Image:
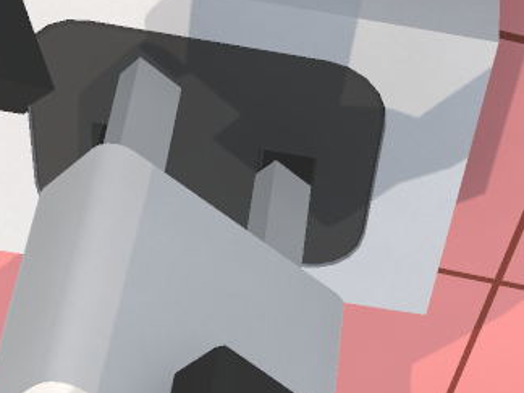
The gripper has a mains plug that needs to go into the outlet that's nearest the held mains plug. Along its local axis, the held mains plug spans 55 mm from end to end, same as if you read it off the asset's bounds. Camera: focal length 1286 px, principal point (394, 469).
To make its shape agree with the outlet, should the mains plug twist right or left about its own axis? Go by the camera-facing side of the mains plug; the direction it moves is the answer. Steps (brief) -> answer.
Across its tip, its midline runs from (130, 62) to (301, 190)
Matched to the outlet, that would run from (108, 113) to (330, 146)
So it's rolled about 38° right
So: Left

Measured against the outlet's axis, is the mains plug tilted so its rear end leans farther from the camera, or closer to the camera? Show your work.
Tip at (220, 130)
30 mm back along its center line: (187, 315)
If it were straight, that would be at (184, 306)
The difference has a component of 8.4 px farther from the camera
At about 5.67 px/mm, that's 8.4 / 5.67 = 1.5 mm
Its rear end leans asin(1.5 / 30) = 3° that way, so its tip points closer to the camera
So: Farther

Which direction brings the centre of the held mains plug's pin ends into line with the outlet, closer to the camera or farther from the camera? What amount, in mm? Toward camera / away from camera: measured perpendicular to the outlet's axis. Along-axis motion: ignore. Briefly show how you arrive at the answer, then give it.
Tip at (220, 130), outlet at (204, 155)
Gap along the axis ≈ 3.1 mm
Pushed straight in, it lands at (223, 113)
Its miss has a component of 45.2 px closer to the camera
Scale that way ≈ 5.8 px/mm
Offset = 45.2 / 5.8 = 7.8 mm
So: 7.8 mm farther

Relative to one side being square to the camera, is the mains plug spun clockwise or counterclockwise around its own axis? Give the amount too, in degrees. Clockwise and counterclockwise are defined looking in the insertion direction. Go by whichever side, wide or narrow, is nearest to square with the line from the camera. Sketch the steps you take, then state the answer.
Across its tip, its midline runs from (130, 62) to (301, 190)
Square to the camera, that would run from (108, 105) to (329, 154)
So it's rolled about 33° clockwise
So: 33° clockwise

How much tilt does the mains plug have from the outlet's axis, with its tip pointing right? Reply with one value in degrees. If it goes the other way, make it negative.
-1
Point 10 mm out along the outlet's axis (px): (193, 208)
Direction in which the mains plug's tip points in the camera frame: [0.05, -0.85, 0.52]
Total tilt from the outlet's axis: 3°
